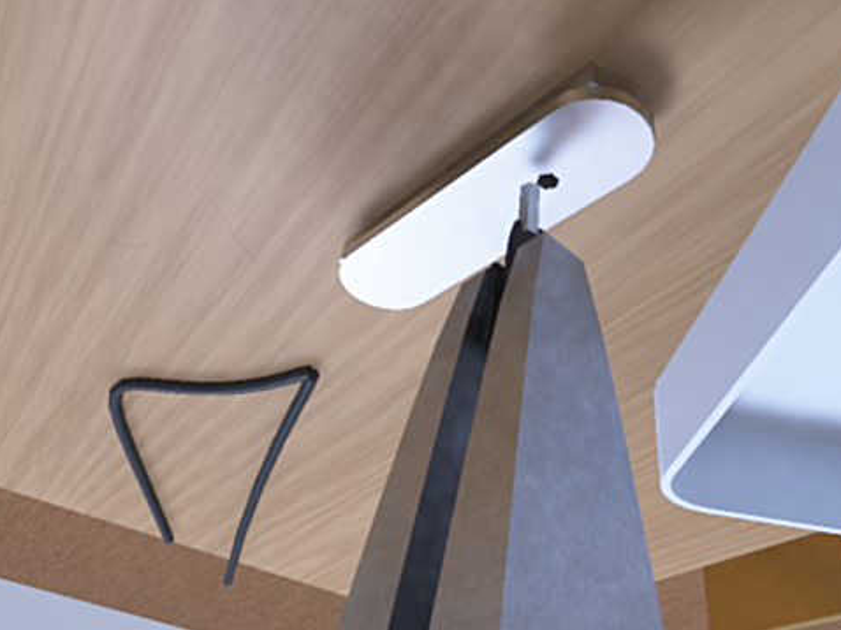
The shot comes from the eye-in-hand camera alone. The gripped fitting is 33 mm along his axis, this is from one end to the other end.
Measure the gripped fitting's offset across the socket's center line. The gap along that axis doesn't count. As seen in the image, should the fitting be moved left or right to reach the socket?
Right

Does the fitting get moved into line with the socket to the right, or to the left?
right

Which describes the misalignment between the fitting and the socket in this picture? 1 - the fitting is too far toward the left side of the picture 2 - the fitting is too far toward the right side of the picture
1

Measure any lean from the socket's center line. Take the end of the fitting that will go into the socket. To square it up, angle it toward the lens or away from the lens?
Toward the lens

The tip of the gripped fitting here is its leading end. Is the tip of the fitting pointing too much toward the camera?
No

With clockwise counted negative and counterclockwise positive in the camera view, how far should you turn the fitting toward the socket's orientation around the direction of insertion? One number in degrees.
-19.3°

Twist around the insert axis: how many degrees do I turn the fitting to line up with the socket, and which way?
19.3°, clockwise

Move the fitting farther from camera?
Yes
